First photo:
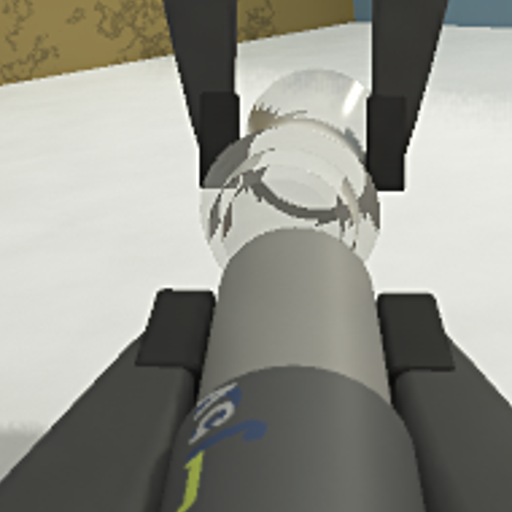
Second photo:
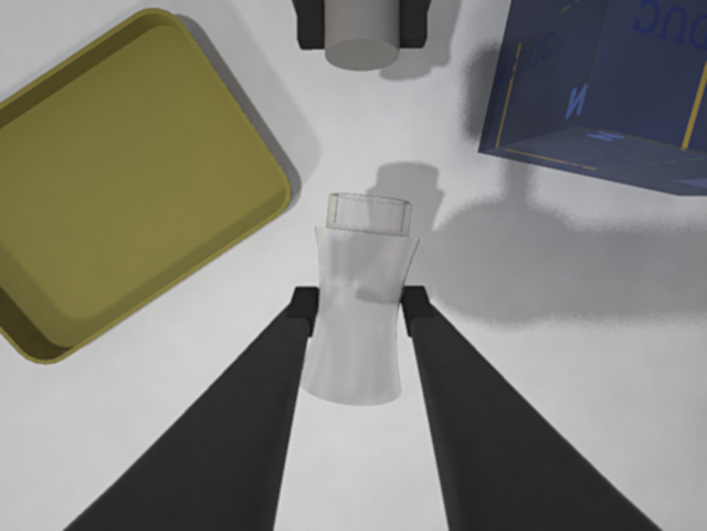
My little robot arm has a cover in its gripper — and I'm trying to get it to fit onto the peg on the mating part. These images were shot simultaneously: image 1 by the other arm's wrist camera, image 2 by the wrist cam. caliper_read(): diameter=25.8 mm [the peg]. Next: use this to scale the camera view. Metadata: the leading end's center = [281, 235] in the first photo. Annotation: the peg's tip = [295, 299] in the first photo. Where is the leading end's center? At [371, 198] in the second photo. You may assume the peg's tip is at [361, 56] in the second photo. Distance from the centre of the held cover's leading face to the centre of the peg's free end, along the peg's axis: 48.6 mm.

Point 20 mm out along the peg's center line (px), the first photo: [296, 250]
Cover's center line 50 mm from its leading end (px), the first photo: [308, 164]
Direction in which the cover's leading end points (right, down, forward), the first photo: [-0.13, 0.34, -0.93]
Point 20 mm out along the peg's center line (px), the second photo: [362, 115]
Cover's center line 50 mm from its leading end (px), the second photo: [355, 327]
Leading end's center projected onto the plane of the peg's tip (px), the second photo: [370, 67]
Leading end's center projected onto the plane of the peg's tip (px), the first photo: [275, 347]
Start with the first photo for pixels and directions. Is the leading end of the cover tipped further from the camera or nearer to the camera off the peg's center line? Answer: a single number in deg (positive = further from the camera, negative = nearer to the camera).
0
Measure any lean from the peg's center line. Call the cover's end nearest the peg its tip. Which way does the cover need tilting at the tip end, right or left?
Right
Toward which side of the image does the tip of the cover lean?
Left
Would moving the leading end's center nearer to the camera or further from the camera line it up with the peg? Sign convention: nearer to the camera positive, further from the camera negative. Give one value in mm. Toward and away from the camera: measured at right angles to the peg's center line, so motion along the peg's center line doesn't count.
9.1
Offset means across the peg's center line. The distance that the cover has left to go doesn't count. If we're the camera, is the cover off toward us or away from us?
away from us
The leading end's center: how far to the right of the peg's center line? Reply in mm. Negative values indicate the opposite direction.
-3.2
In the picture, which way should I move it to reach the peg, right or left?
right
